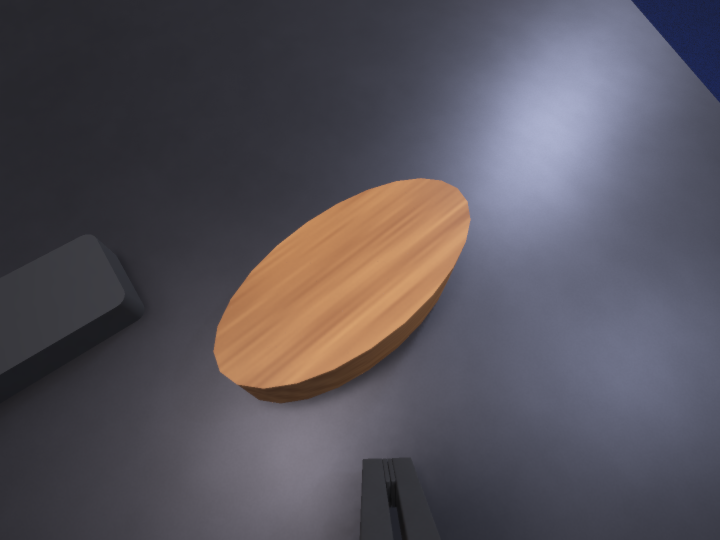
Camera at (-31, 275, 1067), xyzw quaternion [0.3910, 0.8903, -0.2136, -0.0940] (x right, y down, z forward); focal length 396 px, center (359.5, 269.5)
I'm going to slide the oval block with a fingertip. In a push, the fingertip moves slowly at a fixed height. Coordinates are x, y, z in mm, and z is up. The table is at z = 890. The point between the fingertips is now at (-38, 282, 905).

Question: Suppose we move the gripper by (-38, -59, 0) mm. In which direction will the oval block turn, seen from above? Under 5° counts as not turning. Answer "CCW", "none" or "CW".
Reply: CW

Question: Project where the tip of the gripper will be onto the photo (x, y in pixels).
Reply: (342, 299)

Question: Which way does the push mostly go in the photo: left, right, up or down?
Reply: up

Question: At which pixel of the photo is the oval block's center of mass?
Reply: (353, 286)

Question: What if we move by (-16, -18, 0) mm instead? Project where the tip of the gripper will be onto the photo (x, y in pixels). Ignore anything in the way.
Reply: (380, 401)

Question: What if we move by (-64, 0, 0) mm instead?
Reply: (487, 343)
